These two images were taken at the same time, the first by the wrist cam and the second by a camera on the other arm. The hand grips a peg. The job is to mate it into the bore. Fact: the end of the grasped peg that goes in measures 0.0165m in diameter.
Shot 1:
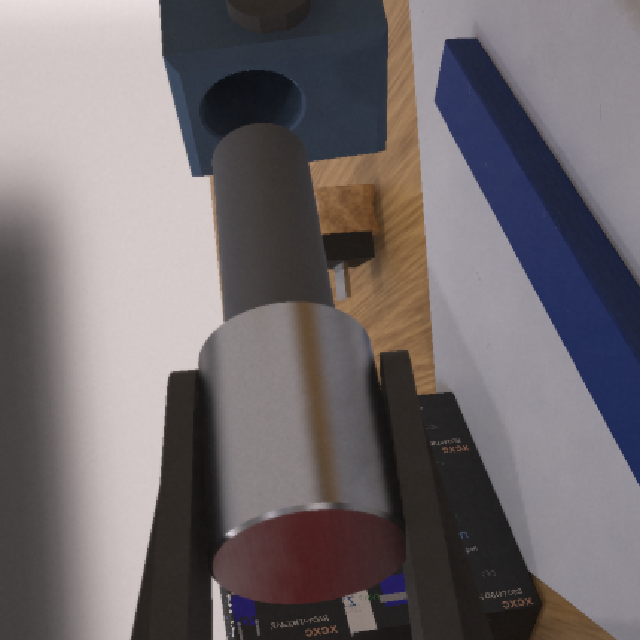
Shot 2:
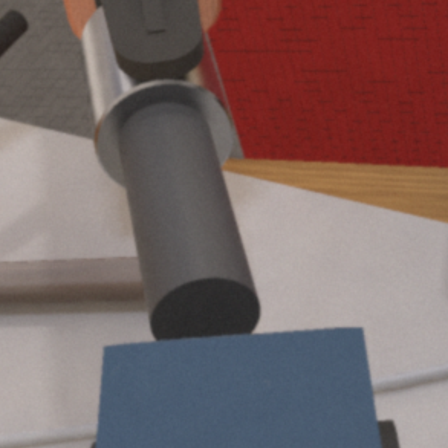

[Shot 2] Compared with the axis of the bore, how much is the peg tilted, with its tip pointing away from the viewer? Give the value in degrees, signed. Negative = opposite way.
-0.9

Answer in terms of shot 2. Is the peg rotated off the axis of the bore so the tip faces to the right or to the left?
Right

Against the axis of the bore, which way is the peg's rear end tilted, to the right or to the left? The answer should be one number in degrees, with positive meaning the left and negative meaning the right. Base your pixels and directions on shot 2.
9.0
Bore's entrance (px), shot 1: (252, 109)
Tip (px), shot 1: (259, 161)
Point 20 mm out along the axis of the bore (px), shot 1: (263, 193)
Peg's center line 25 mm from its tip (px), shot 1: (273, 264)
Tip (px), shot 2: (206, 318)
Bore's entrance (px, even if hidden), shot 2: (220, 393)
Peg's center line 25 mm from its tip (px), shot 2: (180, 209)
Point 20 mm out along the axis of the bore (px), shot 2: (217, 289)
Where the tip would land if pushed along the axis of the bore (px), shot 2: (206, 394)
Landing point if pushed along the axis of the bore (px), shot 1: (252, 102)
